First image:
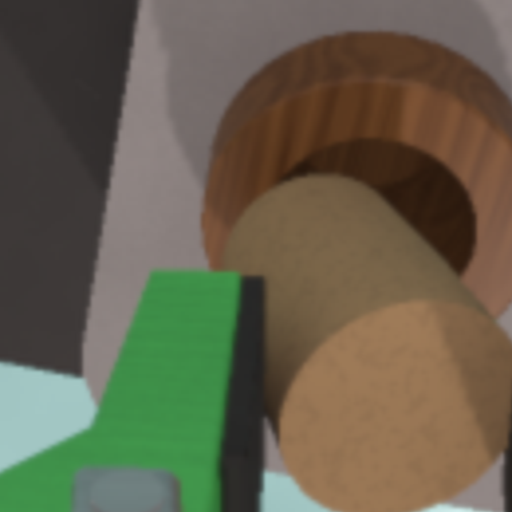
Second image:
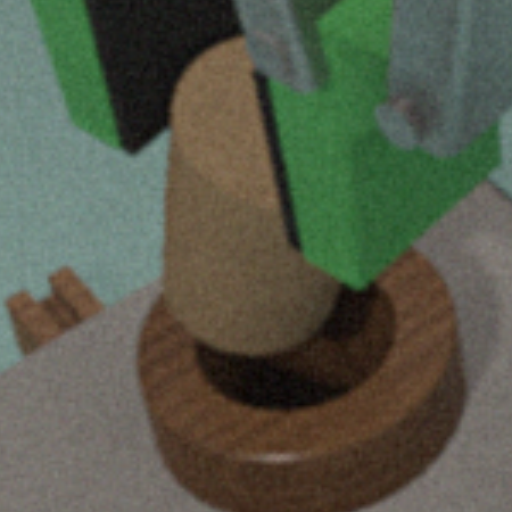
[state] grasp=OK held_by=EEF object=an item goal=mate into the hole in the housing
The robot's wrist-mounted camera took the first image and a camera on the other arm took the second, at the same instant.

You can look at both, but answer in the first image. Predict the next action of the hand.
Swing the item's back end 18° to the left and 5° away from the viewer, pivoting on its leading end. Move the item 5.4 mm to the right. Then slide it straight in.
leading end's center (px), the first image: (312, 259)
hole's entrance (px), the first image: (370, 233)
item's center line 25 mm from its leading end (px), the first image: (397, 402)
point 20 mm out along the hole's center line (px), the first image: (368, 357)
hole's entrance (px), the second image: (295, 333)
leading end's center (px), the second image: (248, 282)
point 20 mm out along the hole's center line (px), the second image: (265, 193)
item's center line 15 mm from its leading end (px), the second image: (267, 194)
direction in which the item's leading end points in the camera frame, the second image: [-0.21, 0.63, 0.75]
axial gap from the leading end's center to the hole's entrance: 4.5 mm
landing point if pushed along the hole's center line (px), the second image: (255, 312)
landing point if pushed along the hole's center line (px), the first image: (314, 233)
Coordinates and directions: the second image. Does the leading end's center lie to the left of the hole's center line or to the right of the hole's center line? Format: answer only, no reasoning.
left
